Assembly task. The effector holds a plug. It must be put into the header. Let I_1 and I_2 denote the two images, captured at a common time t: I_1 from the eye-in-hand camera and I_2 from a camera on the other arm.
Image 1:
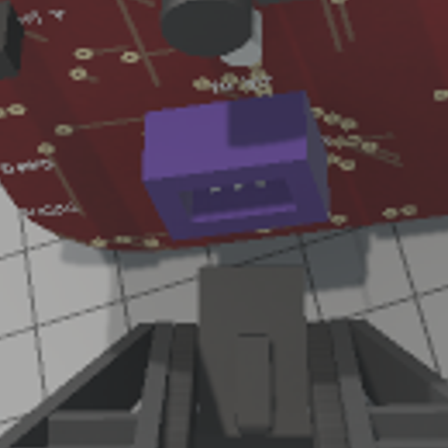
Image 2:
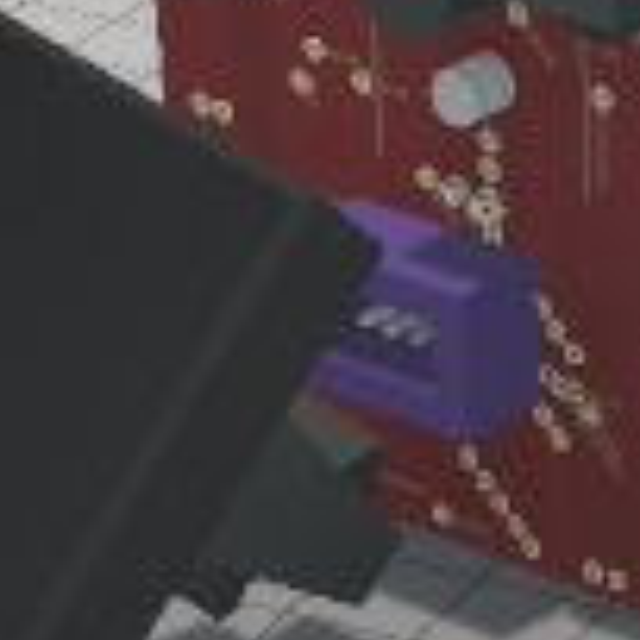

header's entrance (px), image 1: (237,201)
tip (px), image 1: (250,276)
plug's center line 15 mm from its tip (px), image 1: (253,445)
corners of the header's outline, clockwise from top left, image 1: (176,192), (284,178), (297,209), (191,223)
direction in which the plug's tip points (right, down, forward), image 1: [-0.02, -0.82, 0.57]
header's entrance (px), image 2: (374,338)
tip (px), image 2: (325,431)
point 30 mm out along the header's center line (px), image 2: (17,529)
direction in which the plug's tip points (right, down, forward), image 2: [0.55, -0.51, 0.66]
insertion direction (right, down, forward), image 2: [0.55, -0.45, 0.71]
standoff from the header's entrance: 5.0 mm
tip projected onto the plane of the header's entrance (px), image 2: (380,401)
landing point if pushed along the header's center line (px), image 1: (250,226)

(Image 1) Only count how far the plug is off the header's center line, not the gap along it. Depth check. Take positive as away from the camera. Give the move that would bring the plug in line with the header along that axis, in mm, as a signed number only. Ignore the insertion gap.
-4.0

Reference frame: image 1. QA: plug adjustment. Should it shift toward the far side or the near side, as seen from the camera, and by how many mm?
Near side, 4.0 mm

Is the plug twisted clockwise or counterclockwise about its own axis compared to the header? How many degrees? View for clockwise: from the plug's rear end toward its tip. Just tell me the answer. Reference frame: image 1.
clockwise, 14 degrees

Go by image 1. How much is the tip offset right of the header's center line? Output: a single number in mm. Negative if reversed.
1.2

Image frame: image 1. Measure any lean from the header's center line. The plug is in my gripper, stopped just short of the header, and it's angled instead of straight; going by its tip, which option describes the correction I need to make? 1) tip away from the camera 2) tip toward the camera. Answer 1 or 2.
1

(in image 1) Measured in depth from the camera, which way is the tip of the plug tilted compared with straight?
Toward the camera

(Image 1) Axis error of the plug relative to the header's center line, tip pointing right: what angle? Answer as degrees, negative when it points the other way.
-1

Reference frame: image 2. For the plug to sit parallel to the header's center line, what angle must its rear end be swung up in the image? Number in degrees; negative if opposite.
4
